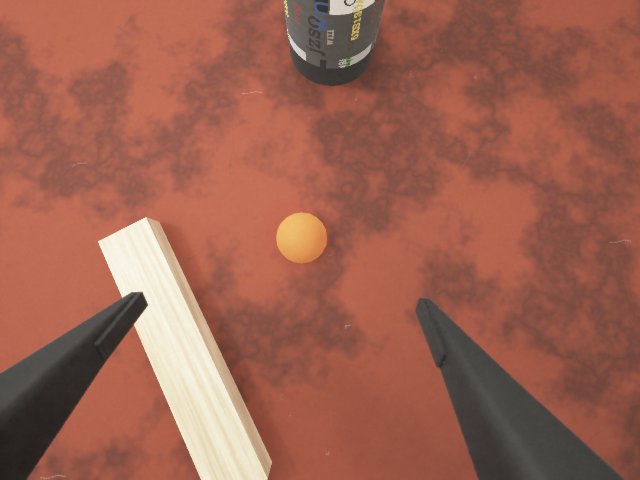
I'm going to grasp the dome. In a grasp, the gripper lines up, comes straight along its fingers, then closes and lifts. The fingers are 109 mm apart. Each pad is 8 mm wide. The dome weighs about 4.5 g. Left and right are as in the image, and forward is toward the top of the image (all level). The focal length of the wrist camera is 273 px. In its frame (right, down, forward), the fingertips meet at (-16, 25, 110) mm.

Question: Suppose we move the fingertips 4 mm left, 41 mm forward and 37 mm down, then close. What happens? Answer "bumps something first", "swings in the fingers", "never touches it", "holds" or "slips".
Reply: slips

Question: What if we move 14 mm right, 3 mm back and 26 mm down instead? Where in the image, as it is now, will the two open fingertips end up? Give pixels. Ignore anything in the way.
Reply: (207, 299) and (427, 304)
